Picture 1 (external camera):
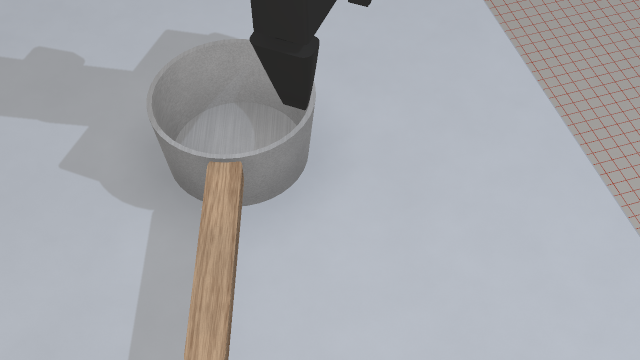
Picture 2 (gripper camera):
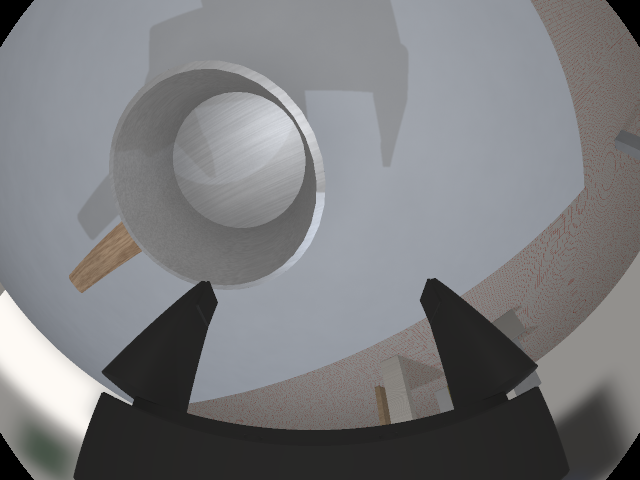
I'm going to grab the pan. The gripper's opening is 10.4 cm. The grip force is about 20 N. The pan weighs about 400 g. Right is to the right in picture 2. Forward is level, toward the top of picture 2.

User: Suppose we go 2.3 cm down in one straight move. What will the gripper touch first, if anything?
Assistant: The pan
